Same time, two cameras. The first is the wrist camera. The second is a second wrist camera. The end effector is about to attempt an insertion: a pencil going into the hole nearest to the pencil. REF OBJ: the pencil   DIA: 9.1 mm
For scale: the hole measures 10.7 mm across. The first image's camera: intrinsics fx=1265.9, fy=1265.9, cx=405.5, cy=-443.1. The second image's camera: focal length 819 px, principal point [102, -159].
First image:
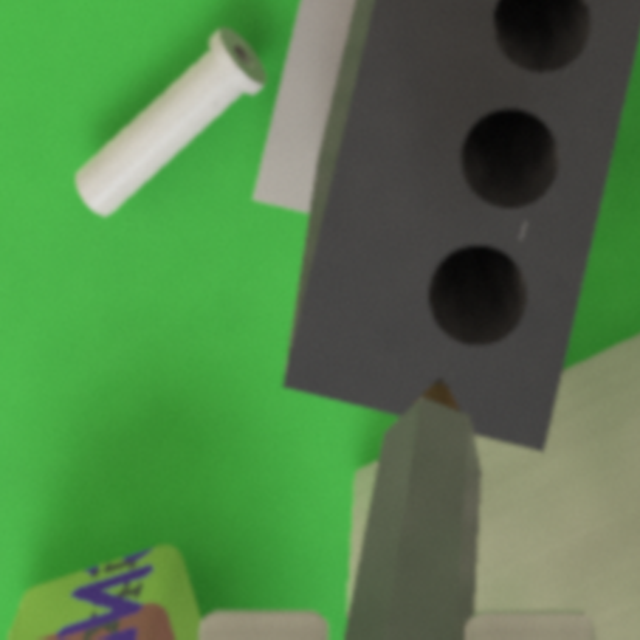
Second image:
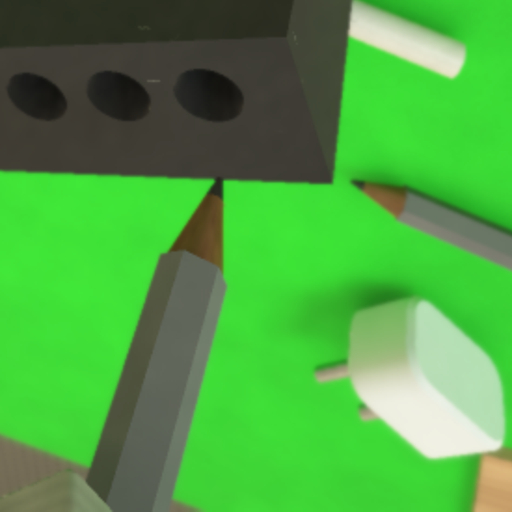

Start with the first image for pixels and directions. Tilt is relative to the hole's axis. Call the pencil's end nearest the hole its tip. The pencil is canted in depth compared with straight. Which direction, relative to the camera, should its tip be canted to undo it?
Toward the camera

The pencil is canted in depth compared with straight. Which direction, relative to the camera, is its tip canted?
Away from the camera

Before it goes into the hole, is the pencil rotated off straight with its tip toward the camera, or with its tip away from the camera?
It's rotated with its tip away from the camera.

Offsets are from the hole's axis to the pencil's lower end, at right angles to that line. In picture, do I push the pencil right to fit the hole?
Yes

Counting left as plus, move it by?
-5 mm

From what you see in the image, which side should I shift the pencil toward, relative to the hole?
The right

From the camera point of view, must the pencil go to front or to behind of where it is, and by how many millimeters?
To front, 2 mm

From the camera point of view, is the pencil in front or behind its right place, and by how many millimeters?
Behind, 2 mm

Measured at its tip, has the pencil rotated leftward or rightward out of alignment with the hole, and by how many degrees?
Rightward, 4°

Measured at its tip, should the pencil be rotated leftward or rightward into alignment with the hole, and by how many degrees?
Leftward, 4°

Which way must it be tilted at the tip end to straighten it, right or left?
left
